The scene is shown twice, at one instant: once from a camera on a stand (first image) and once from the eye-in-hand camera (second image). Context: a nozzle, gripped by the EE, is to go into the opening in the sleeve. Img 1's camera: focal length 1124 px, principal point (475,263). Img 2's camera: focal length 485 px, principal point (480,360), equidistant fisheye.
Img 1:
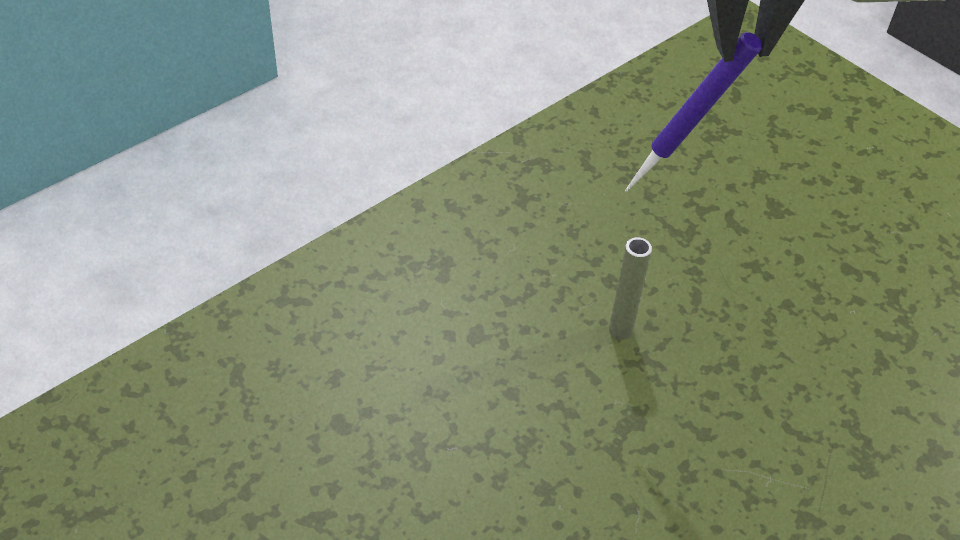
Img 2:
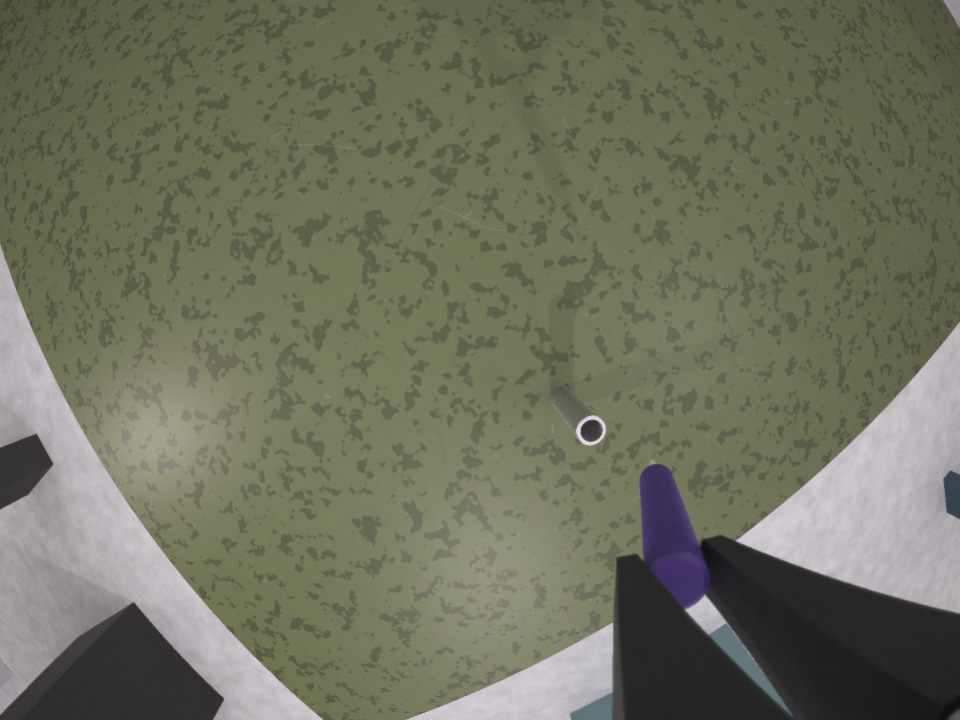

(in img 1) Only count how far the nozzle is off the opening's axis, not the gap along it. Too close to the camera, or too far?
Too close.
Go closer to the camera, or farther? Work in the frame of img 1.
Farther.
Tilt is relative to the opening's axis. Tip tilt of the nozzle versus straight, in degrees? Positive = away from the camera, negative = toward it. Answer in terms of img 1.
+2°
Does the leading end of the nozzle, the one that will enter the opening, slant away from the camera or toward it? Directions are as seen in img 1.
away
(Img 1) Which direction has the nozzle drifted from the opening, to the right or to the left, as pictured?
It has drifted to the left.
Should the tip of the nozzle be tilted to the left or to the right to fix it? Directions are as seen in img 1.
The tip should be tilted to the right.
